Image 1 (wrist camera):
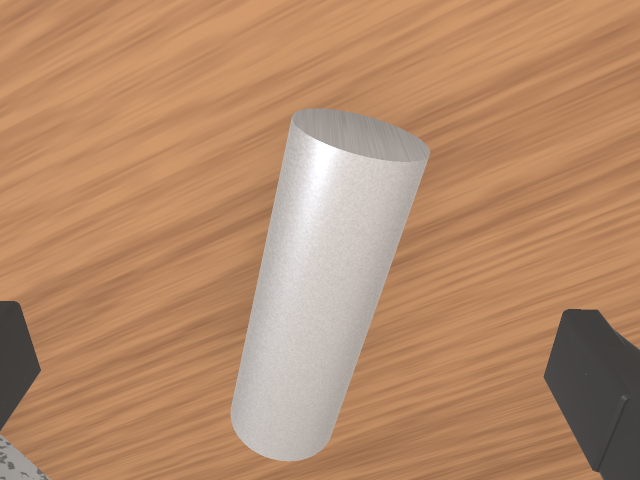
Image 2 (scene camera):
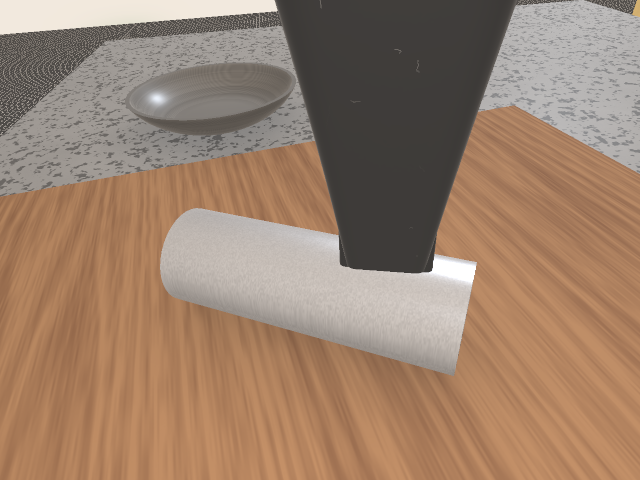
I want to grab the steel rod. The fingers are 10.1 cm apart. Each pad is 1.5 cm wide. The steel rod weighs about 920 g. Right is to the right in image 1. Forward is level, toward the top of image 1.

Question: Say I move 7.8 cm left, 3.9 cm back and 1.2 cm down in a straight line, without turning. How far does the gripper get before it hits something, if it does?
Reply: All the way
